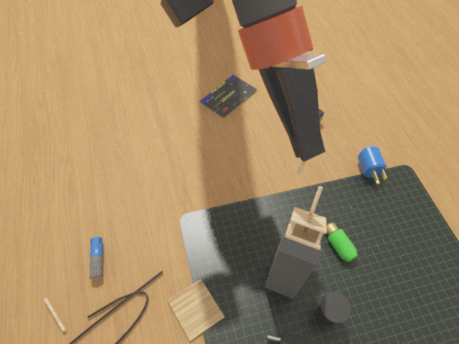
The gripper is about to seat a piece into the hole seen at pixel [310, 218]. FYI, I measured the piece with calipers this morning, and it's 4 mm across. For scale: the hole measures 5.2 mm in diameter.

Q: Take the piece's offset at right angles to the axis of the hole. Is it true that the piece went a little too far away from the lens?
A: Yes
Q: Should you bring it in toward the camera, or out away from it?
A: In toward the camera
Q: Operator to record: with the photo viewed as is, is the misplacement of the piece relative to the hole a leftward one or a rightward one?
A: Leftward
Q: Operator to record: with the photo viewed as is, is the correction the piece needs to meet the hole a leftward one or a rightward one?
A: Rightward
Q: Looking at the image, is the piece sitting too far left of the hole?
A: Yes
